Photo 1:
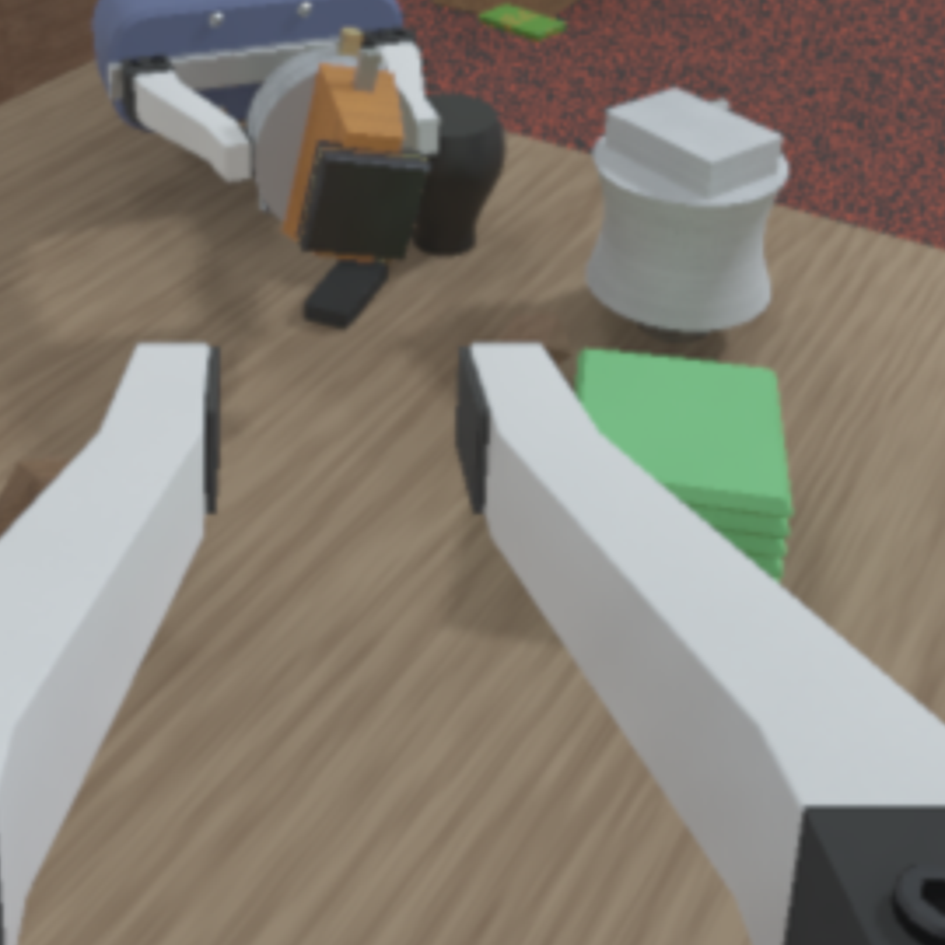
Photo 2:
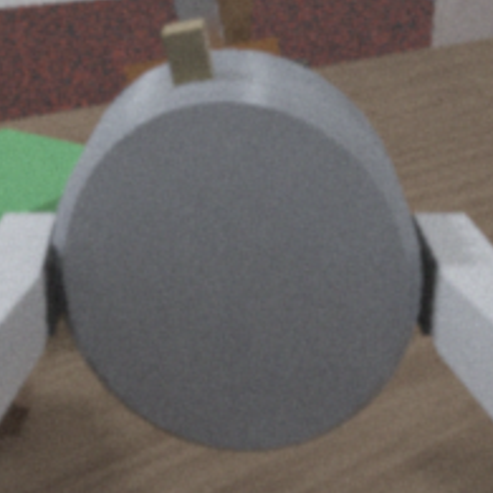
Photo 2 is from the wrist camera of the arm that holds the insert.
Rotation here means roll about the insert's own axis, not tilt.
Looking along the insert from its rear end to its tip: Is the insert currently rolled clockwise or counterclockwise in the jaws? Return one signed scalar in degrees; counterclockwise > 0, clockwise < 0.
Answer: 12
